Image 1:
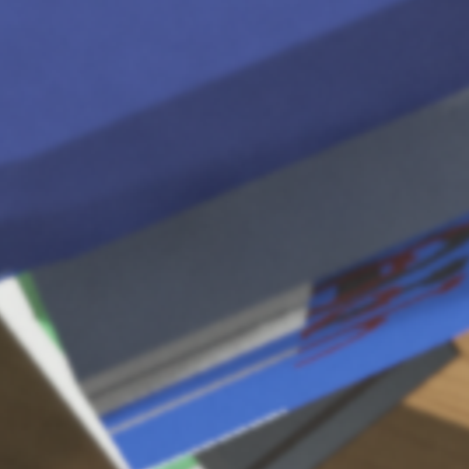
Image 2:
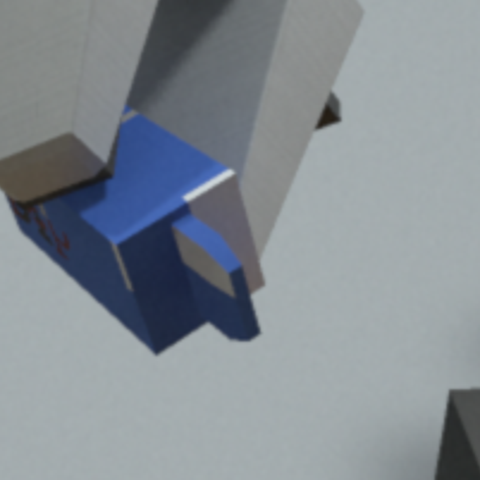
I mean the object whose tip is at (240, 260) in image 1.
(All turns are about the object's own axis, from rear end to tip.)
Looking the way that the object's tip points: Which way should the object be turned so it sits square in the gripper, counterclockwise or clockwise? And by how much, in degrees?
Clockwise, 24°

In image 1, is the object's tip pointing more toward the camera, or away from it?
Away
